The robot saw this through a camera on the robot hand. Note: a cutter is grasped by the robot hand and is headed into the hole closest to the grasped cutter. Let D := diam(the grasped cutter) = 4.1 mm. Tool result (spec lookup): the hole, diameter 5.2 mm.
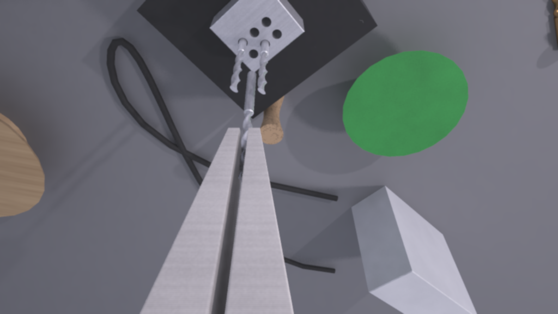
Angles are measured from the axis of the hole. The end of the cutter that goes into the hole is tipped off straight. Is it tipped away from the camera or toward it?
toward

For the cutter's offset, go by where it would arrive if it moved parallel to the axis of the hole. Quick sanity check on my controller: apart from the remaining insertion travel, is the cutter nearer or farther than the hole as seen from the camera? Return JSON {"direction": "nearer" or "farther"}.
{"direction": "nearer"}

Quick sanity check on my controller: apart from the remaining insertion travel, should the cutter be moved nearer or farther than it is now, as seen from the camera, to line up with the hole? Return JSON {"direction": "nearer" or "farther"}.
{"direction": "farther"}
